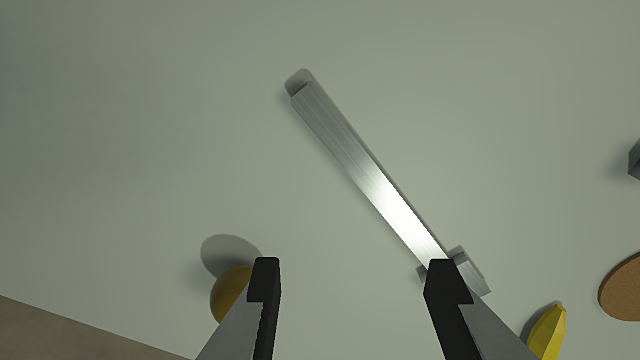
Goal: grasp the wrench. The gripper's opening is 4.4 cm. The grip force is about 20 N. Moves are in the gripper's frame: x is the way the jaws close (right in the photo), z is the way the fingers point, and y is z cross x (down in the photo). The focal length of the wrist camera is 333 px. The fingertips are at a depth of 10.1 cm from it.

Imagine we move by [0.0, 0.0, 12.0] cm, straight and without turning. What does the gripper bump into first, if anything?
Nothing

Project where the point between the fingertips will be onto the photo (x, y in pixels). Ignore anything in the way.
[337, 135]

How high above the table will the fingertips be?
4.2 cm

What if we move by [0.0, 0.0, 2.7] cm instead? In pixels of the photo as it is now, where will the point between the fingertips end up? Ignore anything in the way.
[347, 223]

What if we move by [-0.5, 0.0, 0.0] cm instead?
[336, 276]

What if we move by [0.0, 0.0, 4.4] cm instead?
[344, 200]

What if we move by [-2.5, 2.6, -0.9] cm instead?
[273, 356]

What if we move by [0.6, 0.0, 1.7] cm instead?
[367, 240]
